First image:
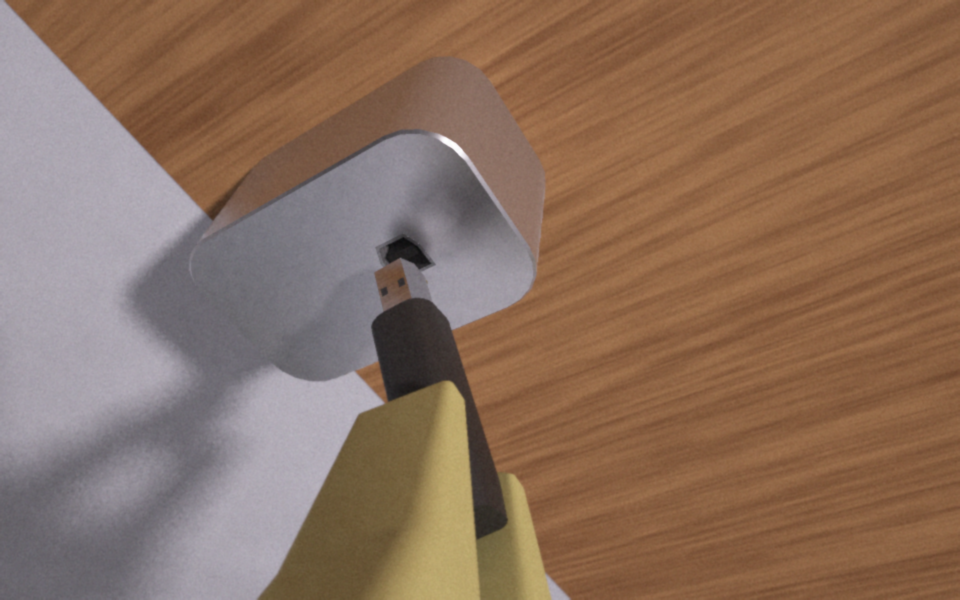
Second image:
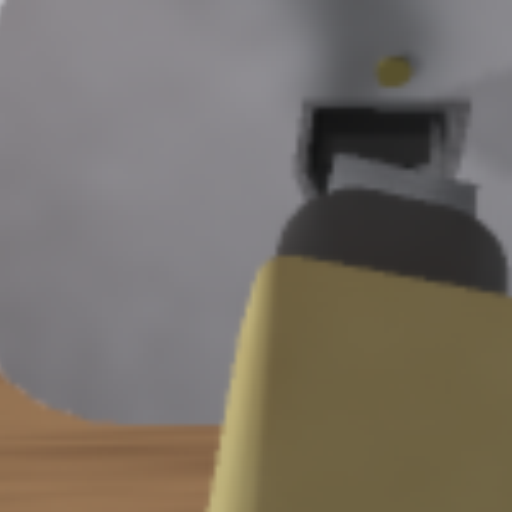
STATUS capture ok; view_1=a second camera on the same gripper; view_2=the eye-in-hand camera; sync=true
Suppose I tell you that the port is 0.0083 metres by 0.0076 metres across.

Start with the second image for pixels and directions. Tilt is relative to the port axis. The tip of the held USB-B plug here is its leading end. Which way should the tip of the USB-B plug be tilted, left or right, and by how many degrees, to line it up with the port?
Left, 6 degrees
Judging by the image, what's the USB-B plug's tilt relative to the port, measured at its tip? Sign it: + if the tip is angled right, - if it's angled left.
6°
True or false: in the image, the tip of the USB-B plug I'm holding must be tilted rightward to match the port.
False
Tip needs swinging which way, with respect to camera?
Toward the camera.
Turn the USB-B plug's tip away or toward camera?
toward
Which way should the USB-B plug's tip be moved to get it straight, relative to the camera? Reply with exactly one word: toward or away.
toward
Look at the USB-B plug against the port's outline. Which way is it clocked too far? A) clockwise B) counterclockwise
A
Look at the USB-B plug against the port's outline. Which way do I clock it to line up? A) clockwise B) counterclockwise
B
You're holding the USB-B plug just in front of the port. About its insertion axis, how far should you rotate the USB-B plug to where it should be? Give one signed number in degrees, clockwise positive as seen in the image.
-7°
